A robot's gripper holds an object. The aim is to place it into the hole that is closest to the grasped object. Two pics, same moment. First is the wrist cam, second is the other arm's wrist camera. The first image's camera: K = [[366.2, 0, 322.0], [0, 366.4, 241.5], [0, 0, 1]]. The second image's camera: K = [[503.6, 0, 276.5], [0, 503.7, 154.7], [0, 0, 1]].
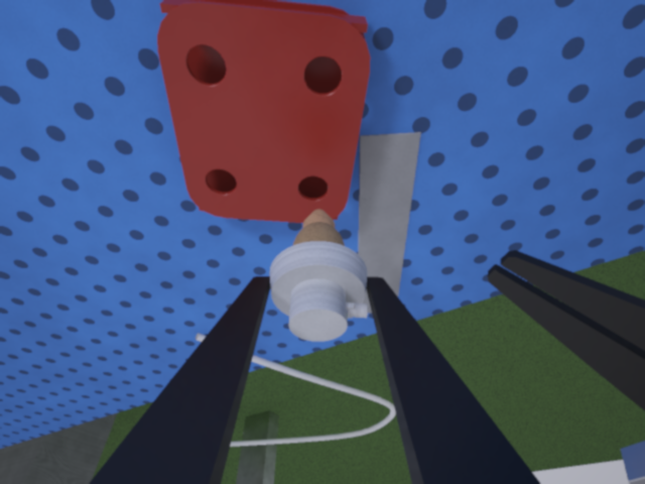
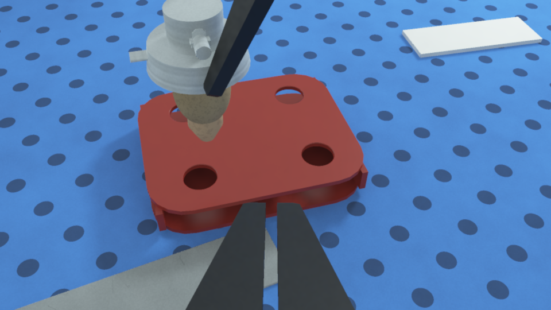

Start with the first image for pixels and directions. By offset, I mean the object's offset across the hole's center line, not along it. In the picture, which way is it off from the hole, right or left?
right

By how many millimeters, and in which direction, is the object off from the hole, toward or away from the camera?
4.8 mm toward the camera

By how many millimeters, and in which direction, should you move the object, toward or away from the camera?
4.8 mm away from the camera
